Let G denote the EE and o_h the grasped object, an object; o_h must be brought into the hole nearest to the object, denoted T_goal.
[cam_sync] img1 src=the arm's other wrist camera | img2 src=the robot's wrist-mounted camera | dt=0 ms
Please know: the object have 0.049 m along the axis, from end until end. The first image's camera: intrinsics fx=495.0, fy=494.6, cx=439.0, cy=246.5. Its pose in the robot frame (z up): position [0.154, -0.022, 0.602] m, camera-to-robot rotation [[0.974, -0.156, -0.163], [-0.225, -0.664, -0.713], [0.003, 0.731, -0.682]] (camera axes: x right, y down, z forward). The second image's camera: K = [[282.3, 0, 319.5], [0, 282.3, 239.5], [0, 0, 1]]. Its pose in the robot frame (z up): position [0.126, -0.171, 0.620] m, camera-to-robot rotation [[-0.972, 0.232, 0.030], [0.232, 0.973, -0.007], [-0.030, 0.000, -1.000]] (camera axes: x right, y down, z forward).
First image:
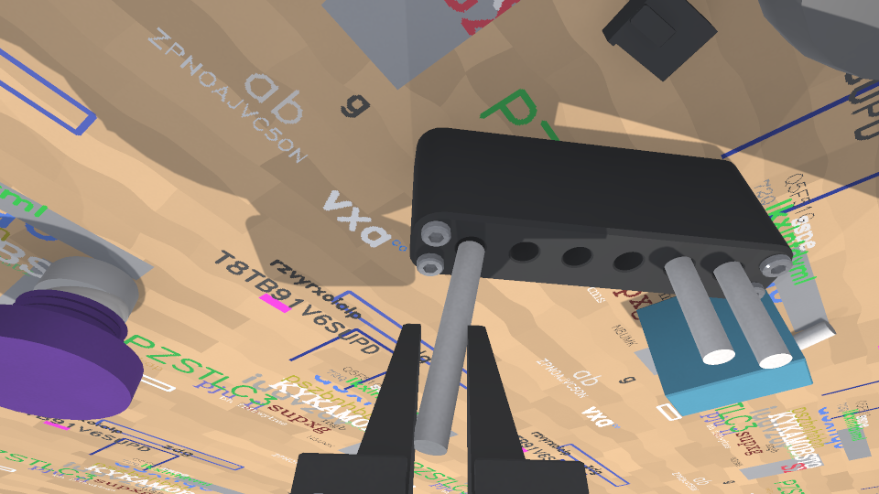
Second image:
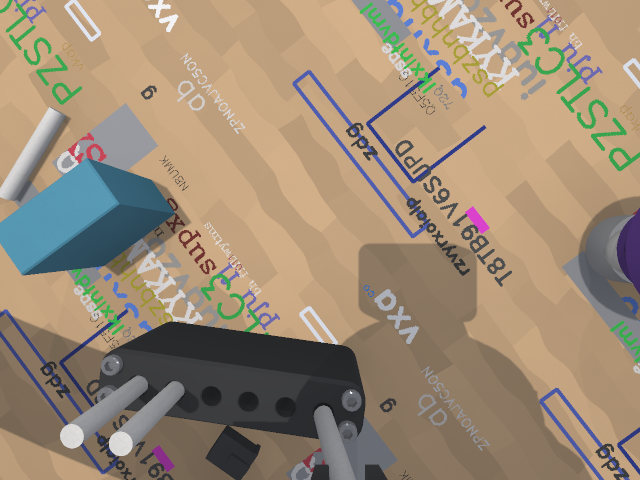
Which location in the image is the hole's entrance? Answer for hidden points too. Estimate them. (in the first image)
(470, 247)

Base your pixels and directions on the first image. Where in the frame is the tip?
(471, 250)

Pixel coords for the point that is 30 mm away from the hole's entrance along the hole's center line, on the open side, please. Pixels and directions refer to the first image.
(477, 355)

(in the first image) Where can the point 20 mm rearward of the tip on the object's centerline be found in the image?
(457, 316)

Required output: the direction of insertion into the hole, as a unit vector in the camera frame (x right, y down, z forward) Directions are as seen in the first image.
[0.00, -0.73, 0.68]

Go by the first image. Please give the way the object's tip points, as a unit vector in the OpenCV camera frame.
[0.20, -0.72, 0.67]

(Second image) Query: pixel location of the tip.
(322, 415)

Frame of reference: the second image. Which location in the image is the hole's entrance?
(323, 413)

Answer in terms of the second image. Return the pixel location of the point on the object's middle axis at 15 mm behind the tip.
(331, 445)

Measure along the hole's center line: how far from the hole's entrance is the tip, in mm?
0.8 mm

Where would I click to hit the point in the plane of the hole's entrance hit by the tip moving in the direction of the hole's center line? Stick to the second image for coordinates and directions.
(322, 413)

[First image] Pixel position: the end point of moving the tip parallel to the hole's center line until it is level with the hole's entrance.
(471, 247)

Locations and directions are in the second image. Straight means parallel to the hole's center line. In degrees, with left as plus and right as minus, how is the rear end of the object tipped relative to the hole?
-12°

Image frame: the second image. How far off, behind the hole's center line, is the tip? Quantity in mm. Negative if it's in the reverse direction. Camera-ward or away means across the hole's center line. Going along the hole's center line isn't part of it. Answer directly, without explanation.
0.0

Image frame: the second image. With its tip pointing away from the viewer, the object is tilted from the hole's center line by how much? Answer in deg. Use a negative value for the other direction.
1

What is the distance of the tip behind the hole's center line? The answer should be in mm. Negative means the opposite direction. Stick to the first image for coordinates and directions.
0.0
